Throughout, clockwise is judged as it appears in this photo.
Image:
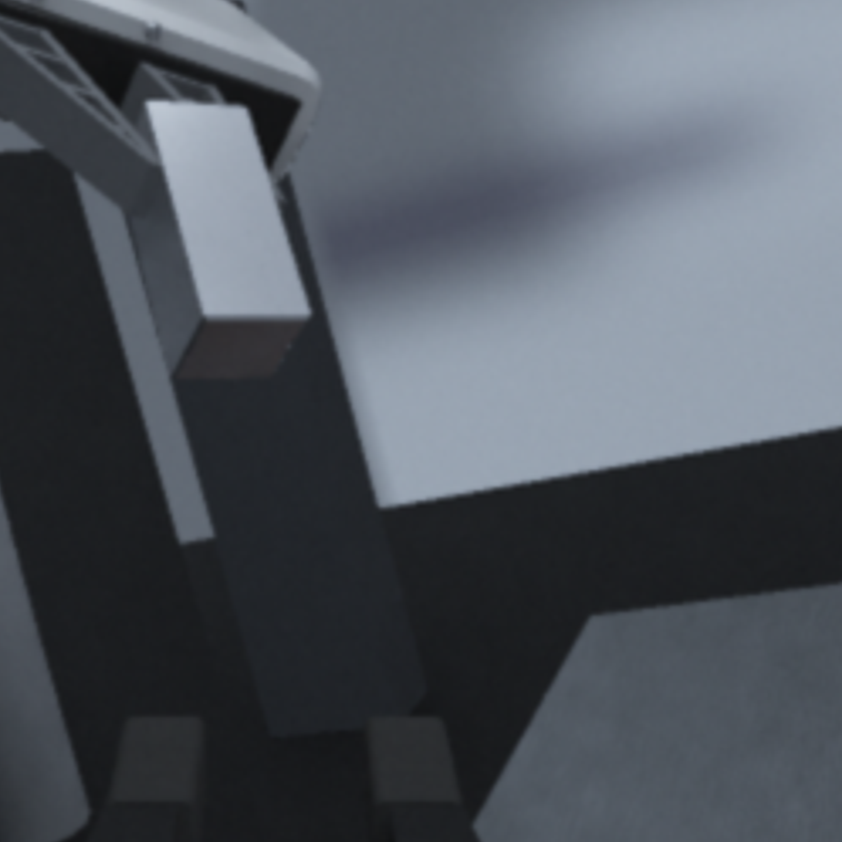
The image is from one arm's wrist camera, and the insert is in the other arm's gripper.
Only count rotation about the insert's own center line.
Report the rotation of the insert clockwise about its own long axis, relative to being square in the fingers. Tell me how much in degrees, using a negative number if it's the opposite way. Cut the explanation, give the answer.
-16
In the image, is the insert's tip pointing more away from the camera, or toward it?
toward
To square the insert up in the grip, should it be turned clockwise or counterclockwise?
clockwise
